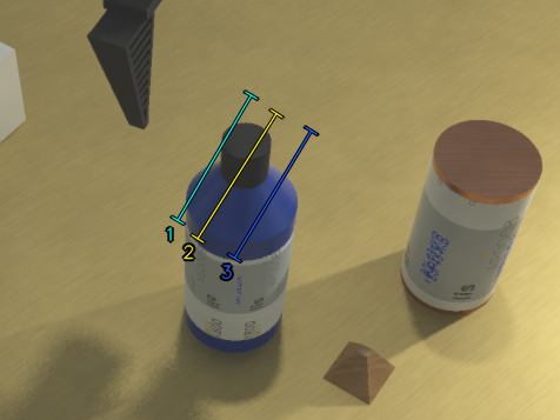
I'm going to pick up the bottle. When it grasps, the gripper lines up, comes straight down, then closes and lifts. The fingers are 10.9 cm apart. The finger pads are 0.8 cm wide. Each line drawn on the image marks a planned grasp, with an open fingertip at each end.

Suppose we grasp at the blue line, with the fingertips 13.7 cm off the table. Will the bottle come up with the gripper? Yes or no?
No
